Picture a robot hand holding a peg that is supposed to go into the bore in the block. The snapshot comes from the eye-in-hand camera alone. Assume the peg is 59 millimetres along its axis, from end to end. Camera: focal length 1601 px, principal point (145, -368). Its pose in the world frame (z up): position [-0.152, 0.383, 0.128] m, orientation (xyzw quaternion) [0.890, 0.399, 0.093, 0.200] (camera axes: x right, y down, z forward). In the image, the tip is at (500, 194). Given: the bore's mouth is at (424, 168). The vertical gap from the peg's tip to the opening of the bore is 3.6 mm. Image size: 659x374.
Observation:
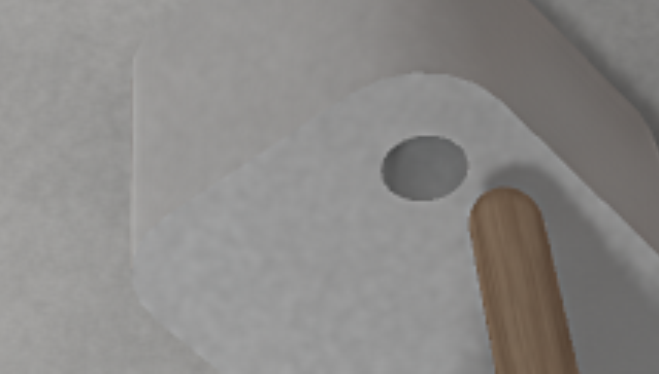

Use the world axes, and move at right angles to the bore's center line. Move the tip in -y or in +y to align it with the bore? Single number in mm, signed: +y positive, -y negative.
-4.6

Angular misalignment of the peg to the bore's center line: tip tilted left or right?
Right

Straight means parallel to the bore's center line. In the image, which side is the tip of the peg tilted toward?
Right

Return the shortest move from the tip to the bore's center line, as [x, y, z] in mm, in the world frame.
[-3.2, -4.6, 0.0]

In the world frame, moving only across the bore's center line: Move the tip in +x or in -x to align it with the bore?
-x

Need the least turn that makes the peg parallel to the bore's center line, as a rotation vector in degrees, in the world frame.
[-7, -7, 0]

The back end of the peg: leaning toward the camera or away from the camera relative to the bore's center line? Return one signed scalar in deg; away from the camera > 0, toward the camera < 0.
9

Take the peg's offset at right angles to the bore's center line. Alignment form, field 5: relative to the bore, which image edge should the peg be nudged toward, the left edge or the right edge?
Left edge

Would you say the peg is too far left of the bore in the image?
No
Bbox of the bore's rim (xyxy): [381, 135, 468, 201]
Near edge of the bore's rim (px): (416, 136)
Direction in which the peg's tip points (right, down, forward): [0.00, -0.58, 0.82]
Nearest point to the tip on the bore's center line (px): (431, 200)
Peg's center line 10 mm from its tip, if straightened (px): (527, 292)
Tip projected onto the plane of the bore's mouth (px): (491, 162)
